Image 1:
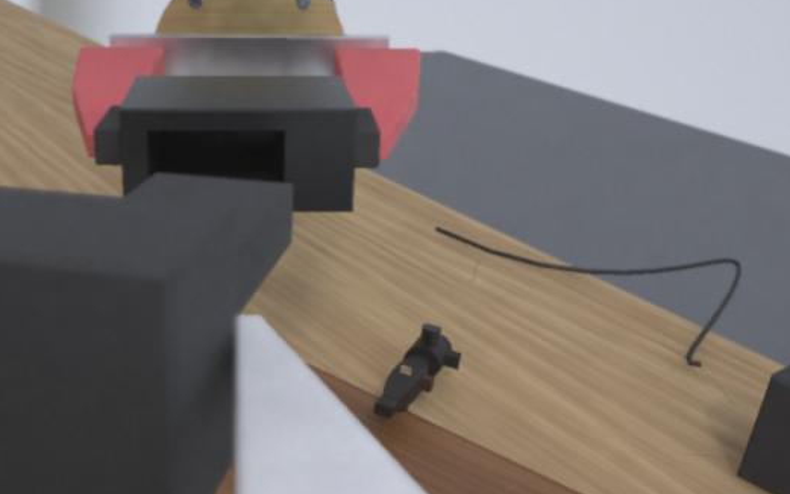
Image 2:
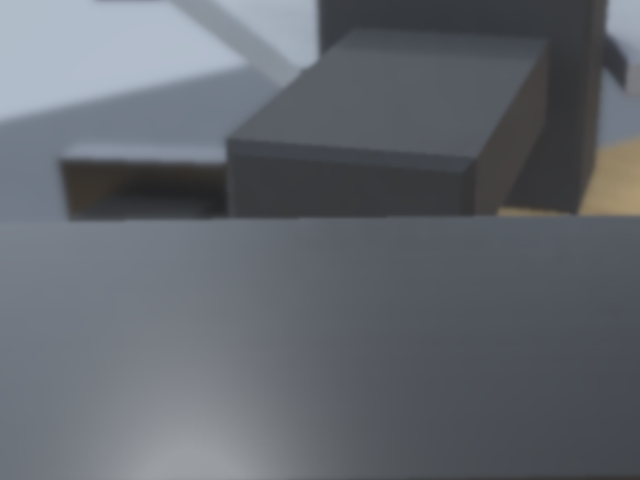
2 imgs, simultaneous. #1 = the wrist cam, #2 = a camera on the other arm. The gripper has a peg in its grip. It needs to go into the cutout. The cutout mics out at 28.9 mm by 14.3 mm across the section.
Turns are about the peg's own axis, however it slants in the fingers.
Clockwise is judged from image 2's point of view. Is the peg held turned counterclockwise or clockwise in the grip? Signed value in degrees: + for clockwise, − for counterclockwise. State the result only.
0
